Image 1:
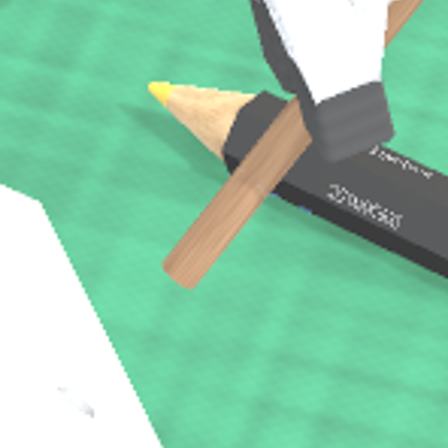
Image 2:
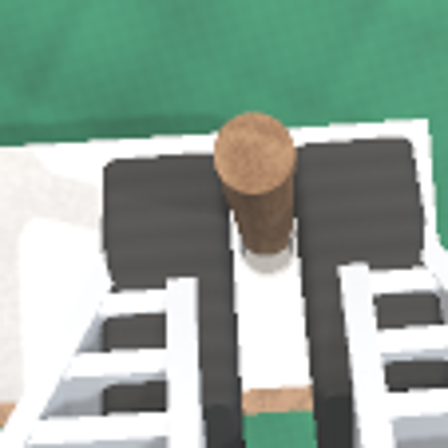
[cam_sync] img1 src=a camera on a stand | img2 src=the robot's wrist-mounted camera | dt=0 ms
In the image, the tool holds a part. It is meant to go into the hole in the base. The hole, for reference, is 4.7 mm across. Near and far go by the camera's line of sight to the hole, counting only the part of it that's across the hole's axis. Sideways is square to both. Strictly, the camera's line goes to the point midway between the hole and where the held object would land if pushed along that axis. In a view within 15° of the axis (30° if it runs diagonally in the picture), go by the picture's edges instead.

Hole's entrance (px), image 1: [78, 398]
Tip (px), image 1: [178, 275]
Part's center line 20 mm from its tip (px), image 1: [296, 126]
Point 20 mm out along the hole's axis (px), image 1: [194, 254]
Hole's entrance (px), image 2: [266, 246]
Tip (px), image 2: [265, 230]
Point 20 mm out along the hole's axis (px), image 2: [265, 227]
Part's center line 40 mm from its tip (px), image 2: [257, 172]
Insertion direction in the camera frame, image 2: [0.03, 0.20, 0.98]
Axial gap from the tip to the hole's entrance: 17.1 mm
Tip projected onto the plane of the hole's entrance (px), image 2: [266, 246]
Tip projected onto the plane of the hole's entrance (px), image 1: [78, 398]

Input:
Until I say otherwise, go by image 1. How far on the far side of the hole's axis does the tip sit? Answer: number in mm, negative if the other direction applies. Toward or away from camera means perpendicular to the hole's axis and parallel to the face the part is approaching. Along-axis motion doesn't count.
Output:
0.0

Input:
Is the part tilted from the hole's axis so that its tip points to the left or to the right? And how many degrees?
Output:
0°

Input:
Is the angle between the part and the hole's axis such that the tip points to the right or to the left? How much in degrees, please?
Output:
0°

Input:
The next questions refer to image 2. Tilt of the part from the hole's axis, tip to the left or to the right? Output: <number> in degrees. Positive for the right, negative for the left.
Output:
0

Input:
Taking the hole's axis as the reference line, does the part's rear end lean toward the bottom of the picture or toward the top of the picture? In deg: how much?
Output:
0°
